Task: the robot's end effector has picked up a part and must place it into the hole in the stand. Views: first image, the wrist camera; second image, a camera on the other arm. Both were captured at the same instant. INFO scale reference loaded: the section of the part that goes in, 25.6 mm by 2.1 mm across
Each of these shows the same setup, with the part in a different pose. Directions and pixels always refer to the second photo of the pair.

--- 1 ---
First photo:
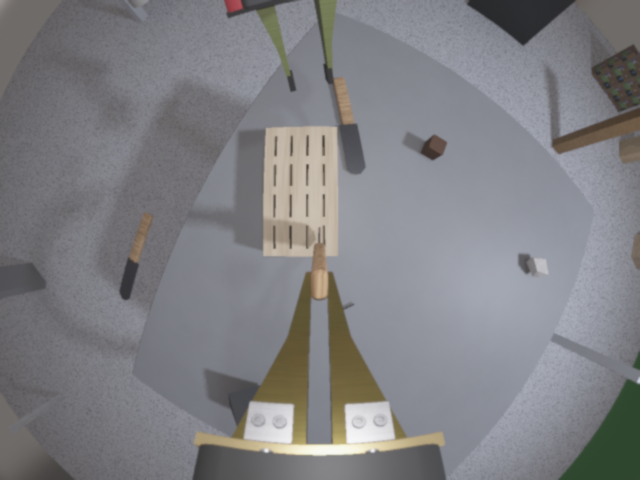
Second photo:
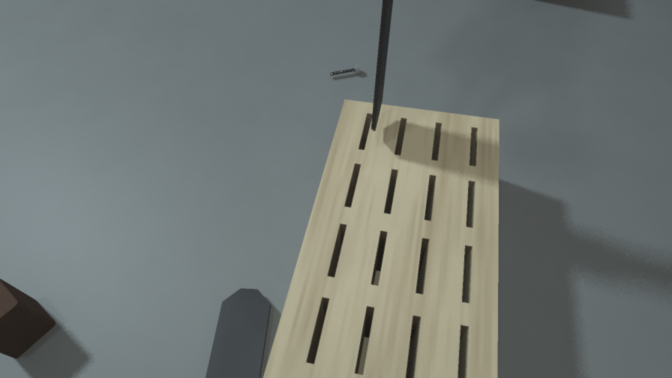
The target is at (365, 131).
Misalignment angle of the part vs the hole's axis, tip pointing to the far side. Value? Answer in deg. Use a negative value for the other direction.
-9

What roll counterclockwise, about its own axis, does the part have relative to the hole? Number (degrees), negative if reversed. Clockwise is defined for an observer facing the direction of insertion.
0

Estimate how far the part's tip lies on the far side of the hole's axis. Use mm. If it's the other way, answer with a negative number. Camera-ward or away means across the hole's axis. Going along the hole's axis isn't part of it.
-0.6

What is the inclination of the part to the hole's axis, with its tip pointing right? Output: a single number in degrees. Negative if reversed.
-2
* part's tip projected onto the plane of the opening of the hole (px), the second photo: (375, 132)
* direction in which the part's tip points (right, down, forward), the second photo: [-0.01, 0.69, 0.72]
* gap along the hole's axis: 4.9 mm

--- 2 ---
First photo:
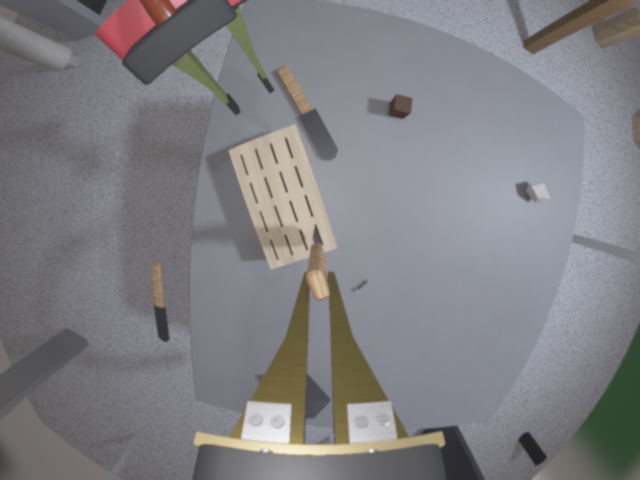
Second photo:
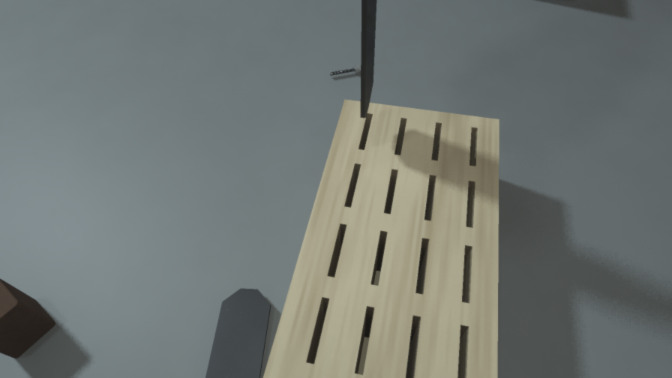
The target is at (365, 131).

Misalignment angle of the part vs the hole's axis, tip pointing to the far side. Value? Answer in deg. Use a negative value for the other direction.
0

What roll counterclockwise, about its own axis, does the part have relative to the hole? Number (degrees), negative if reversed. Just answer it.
0

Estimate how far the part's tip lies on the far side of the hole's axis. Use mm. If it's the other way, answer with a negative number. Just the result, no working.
-0.2

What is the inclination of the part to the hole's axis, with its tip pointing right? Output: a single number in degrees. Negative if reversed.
0
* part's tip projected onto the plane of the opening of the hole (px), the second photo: (366, 131)
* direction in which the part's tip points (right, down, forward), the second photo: [0.04, 0.57, 0.82]
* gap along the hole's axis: 15.4 mm

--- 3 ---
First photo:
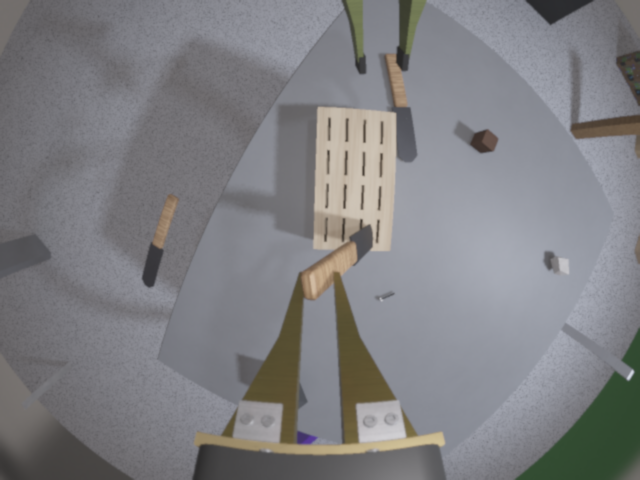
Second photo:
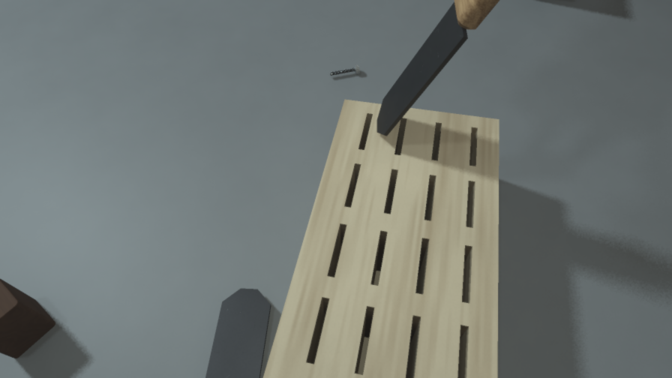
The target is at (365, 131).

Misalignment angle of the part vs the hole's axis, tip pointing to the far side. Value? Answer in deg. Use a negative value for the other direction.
0

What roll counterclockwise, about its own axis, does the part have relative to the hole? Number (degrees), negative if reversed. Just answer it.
9

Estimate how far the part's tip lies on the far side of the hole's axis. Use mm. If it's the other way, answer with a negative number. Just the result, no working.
2.3

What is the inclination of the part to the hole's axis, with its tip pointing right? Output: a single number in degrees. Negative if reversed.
-25
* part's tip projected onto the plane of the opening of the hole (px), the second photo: (377, 128)
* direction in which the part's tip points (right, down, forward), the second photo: [-0.39, 0.49, 0.78]
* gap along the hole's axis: 1.8 mm
